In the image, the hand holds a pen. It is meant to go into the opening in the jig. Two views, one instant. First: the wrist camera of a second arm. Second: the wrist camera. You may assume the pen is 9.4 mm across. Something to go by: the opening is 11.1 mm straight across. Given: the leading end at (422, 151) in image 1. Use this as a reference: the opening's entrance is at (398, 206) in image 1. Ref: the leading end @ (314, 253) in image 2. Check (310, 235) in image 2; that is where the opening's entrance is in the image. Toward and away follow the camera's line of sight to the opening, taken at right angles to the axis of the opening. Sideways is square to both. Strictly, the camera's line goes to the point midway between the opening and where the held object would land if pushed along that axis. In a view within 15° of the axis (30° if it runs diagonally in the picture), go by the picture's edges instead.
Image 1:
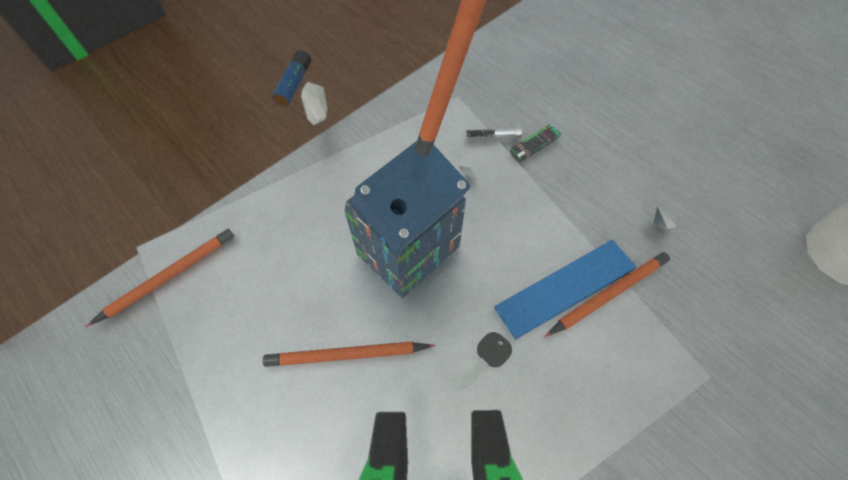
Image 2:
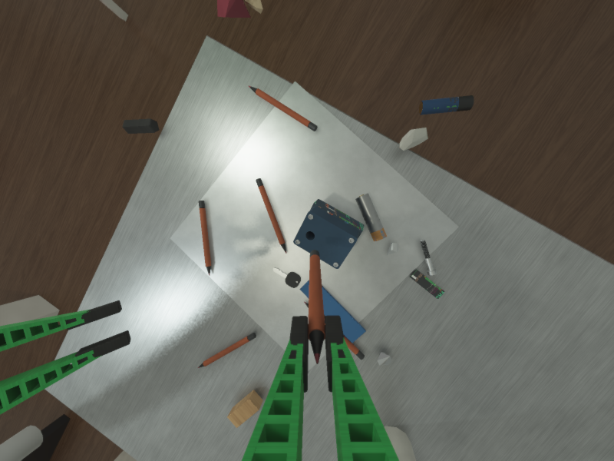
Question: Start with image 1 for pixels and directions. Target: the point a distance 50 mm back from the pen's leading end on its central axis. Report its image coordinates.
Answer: (446, 79)

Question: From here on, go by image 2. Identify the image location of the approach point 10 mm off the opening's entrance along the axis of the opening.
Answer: (307, 238)

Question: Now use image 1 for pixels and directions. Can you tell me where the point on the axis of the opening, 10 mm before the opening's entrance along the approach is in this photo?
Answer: (401, 201)

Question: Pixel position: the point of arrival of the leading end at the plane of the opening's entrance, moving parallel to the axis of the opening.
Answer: (407, 181)

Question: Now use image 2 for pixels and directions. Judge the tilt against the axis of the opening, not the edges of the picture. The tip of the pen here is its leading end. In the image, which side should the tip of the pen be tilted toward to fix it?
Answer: Right

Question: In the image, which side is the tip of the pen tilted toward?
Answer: Left

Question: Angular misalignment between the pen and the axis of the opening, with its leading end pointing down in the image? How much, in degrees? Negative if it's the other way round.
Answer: 4

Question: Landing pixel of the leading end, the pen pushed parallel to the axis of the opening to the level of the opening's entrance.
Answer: (325, 236)

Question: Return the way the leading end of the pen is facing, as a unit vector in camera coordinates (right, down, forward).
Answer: [0.01, -0.29, 0.96]

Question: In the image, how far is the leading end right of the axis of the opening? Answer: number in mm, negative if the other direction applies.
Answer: 18.4

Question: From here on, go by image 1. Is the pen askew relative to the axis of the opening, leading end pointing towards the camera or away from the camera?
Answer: towards

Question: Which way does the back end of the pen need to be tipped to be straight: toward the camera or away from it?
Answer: The back end needs to be tipped toward the camera.
